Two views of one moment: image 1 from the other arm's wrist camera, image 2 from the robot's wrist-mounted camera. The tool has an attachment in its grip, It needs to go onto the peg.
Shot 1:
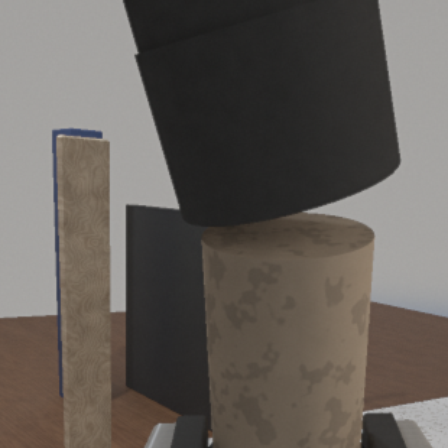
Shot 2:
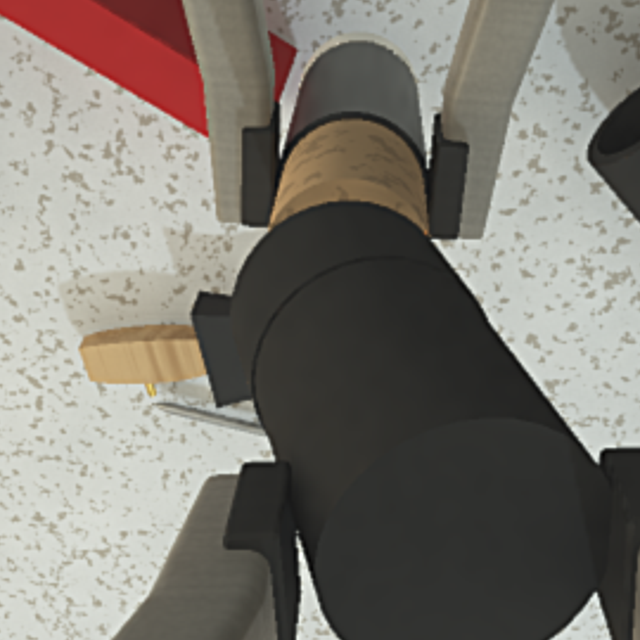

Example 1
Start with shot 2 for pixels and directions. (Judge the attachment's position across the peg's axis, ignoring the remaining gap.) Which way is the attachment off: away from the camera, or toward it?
away
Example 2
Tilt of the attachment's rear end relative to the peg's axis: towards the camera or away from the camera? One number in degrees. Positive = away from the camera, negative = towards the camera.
1
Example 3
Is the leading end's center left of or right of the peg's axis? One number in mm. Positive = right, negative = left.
0
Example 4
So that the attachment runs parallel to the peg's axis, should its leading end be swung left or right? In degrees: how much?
Right, 13°
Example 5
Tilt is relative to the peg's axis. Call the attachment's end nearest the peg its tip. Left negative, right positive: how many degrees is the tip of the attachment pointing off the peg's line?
-13°
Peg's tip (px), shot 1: (287, 233)
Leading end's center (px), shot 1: (289, 188)
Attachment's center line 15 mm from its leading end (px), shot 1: (263, 70)
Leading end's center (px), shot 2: (341, 309)
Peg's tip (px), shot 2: (347, 263)
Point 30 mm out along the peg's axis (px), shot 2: (341, 349)
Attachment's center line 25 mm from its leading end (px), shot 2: (383, 390)
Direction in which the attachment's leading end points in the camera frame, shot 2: [-0.21, -0.52, 0.83]
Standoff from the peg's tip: 5 mm
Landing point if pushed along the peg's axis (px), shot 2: (342, 296)
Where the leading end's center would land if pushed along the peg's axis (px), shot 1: (288, 224)
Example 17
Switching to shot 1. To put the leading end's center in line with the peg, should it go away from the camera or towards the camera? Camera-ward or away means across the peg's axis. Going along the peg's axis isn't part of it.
Towards
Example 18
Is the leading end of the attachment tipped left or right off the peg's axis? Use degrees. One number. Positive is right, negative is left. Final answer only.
13
